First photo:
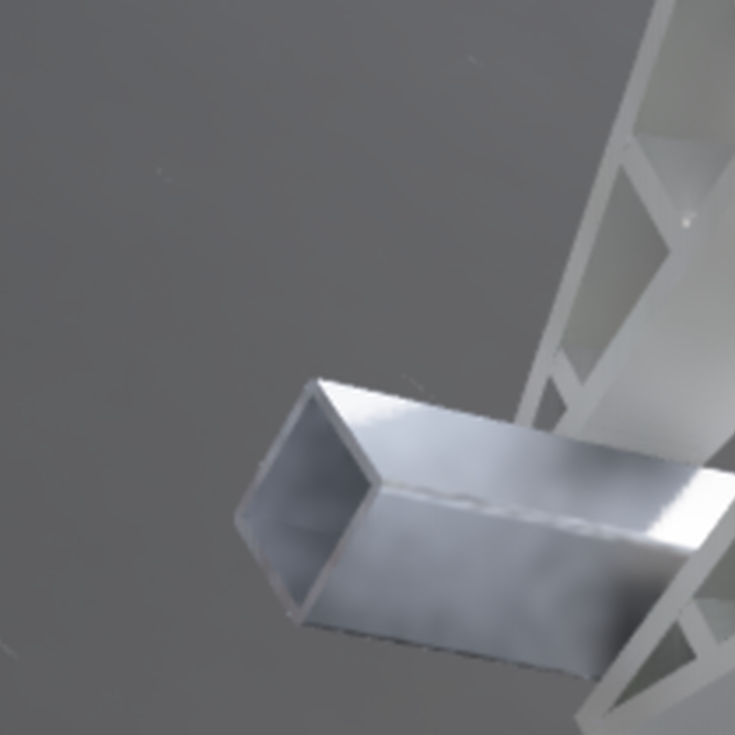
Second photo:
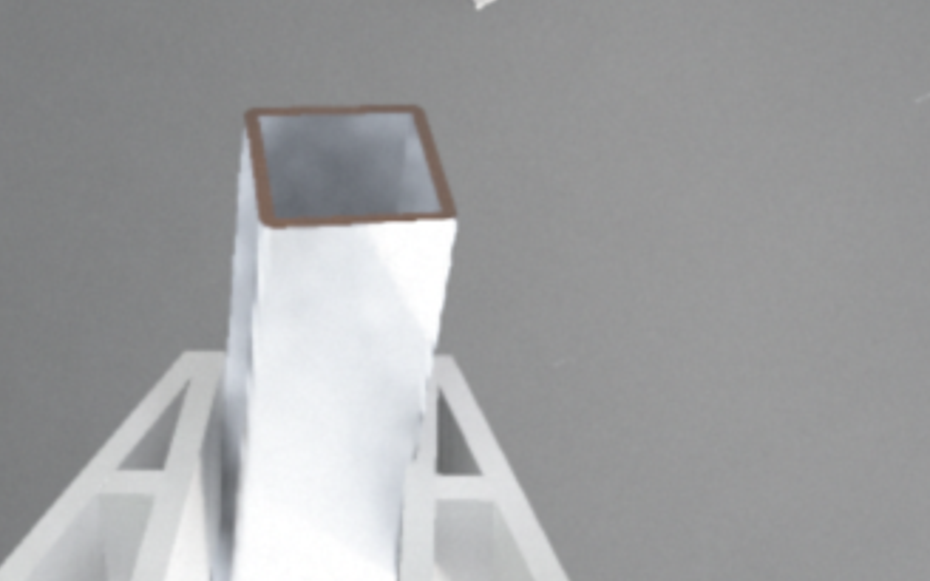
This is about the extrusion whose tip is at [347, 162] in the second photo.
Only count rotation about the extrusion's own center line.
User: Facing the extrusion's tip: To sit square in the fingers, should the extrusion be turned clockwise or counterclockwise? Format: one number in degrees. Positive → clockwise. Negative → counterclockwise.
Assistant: +13
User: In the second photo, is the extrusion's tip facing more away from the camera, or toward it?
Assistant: toward
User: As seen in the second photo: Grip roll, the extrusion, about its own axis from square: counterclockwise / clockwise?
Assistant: counterclockwise
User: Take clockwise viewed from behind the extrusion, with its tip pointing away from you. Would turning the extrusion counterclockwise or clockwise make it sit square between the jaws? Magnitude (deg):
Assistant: 13° counterclockwise
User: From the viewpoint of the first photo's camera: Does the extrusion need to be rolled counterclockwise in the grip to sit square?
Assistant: no
